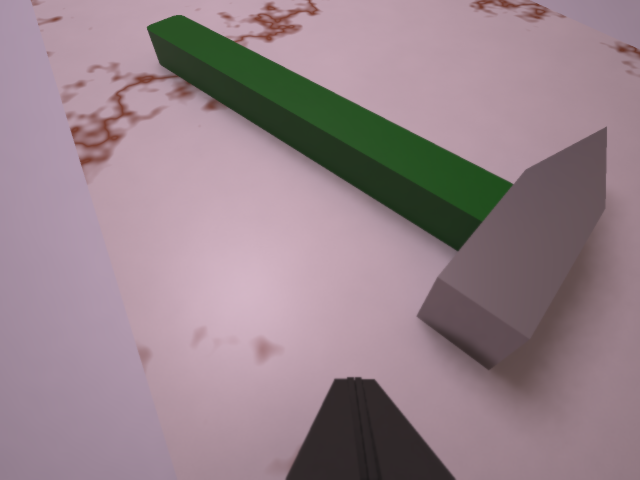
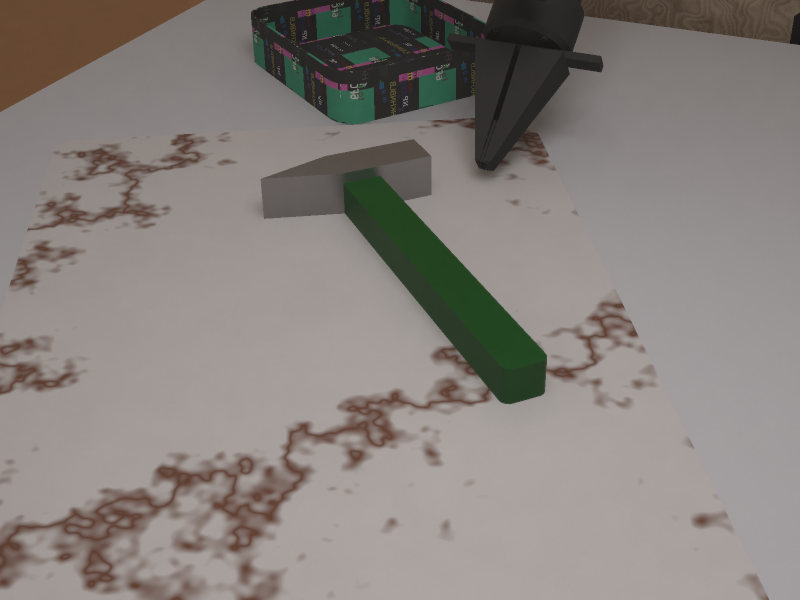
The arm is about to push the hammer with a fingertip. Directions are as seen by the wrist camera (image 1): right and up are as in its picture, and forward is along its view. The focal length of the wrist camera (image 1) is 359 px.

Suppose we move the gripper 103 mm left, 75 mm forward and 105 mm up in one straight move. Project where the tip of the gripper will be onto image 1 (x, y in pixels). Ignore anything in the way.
(132, 118)

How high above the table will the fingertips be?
13 mm

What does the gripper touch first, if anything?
Nothing

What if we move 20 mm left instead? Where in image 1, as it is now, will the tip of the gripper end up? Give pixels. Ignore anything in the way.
(283, 396)

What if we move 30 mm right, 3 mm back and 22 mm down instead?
(461, 477)
